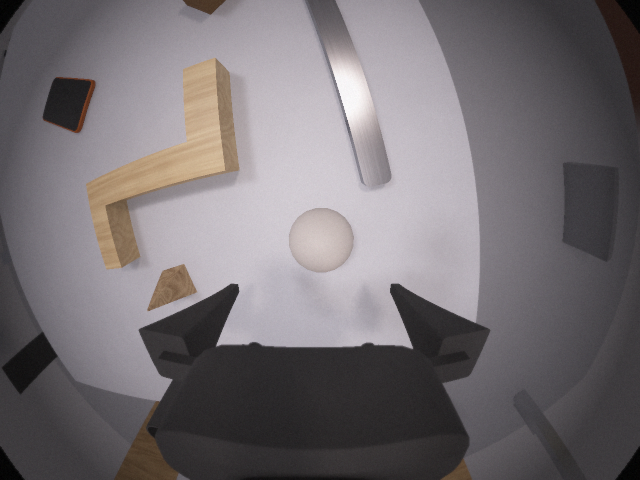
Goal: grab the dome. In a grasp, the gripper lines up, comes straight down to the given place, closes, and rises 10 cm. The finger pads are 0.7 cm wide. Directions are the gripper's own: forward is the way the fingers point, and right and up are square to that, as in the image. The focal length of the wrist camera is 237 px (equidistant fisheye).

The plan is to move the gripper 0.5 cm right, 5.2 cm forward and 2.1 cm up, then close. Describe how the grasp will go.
It slips out of the fingers as they lift.

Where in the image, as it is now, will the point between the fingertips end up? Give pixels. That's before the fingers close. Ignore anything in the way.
[320, 232]

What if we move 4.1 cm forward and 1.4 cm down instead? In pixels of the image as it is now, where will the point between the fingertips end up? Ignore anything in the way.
[315, 280]

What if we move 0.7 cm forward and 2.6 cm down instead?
[314, 317]

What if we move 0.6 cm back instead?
[314, 294]

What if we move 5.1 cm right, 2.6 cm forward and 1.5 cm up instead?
[388, 251]
